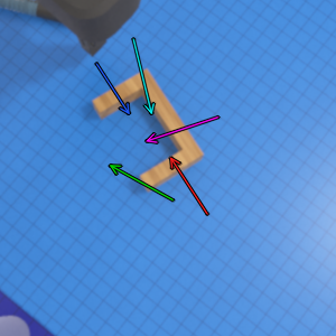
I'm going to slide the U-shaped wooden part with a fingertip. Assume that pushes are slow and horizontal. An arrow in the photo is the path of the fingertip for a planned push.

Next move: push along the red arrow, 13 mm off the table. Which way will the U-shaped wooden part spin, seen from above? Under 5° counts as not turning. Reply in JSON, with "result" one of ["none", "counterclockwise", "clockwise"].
{"result": "none"}
